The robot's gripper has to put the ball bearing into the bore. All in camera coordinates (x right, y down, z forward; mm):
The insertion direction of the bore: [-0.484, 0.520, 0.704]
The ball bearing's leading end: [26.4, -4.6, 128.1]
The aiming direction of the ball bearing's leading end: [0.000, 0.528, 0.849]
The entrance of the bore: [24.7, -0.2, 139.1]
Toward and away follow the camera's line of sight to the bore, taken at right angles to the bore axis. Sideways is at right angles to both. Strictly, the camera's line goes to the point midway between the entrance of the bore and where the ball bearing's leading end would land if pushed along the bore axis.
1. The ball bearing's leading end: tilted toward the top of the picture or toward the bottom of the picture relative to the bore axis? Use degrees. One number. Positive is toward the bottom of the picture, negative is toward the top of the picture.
+18
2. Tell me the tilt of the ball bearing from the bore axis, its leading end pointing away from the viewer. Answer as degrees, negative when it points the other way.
+24
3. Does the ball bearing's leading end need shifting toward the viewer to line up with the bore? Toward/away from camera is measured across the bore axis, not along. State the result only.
No
